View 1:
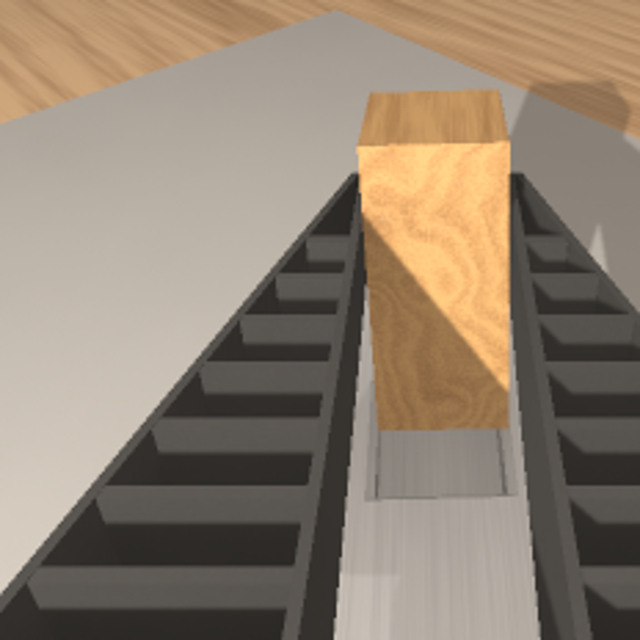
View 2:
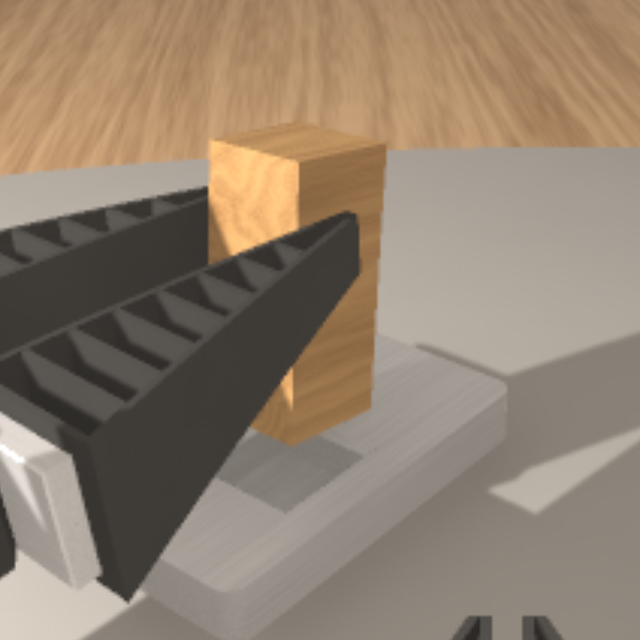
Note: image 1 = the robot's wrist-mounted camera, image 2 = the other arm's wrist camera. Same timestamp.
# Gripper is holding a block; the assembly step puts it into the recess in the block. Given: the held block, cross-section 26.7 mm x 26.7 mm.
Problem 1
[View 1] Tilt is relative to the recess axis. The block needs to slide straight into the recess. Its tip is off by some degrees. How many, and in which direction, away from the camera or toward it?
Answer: 7.4 degrees, toward the camera.

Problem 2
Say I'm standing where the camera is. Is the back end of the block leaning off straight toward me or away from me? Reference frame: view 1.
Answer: Away

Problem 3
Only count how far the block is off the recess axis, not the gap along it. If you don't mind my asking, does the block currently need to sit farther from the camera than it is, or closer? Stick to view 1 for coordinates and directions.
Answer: closer

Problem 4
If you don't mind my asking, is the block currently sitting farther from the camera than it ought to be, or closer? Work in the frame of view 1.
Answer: farther
